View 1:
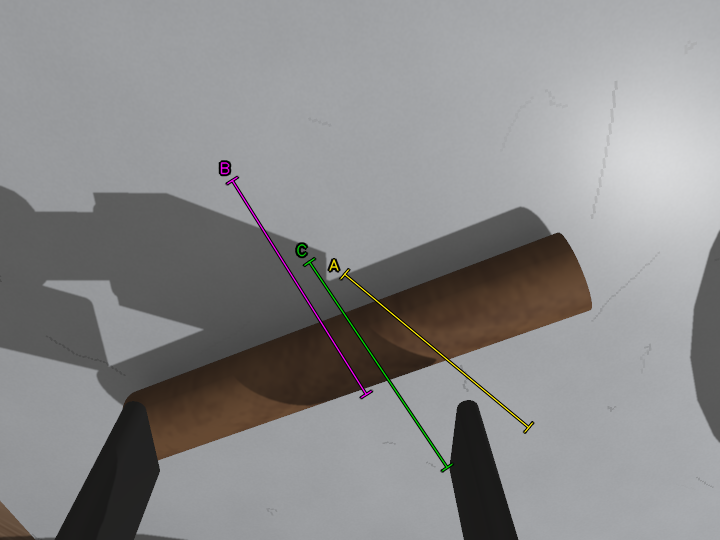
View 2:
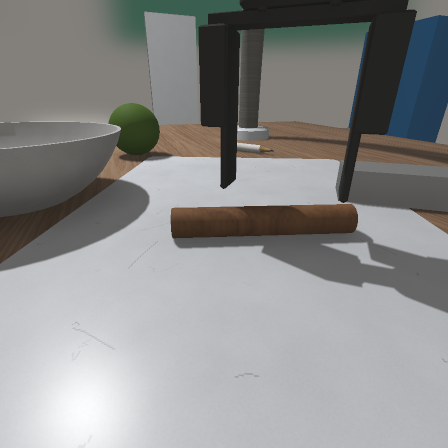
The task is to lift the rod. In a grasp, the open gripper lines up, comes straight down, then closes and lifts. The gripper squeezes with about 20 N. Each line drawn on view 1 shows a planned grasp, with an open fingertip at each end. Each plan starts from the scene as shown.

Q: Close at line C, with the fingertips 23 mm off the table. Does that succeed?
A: No.

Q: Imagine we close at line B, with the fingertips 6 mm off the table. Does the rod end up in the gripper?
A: Yes.

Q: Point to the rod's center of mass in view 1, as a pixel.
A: (344, 354)
